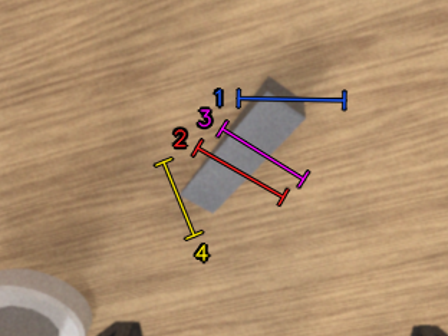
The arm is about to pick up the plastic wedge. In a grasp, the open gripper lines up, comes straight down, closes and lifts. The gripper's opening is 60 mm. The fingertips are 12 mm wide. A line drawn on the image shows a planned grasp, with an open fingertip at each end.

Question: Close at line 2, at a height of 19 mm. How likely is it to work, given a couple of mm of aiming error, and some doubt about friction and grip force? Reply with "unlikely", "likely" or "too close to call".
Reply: unlikely
